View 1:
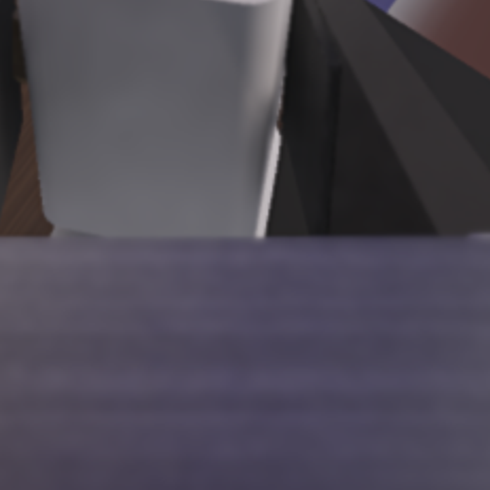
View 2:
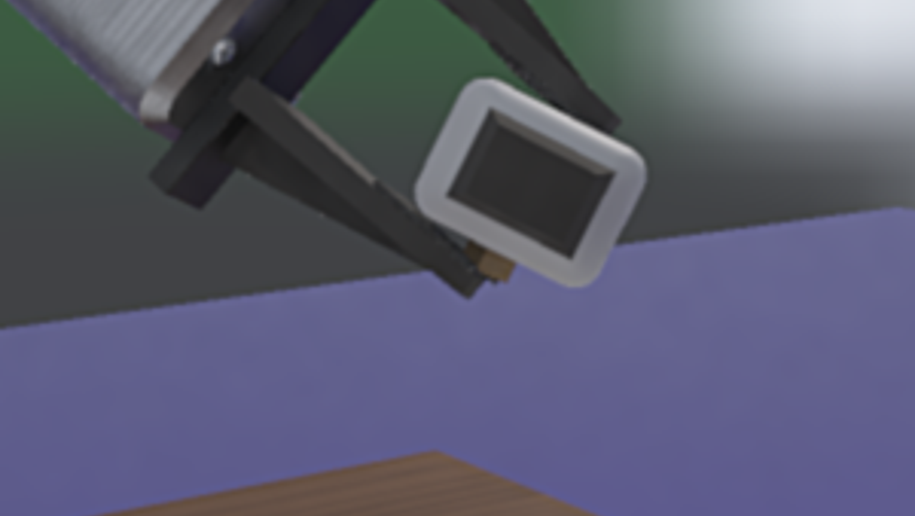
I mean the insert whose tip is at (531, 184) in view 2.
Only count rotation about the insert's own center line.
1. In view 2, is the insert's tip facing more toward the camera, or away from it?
Toward
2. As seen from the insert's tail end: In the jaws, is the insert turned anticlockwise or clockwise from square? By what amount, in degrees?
Clockwise, 14 degrees
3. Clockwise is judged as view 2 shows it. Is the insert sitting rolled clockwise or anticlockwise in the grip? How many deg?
Anticlockwise, 14 degrees
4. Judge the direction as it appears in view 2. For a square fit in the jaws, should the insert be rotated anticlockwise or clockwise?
Clockwise
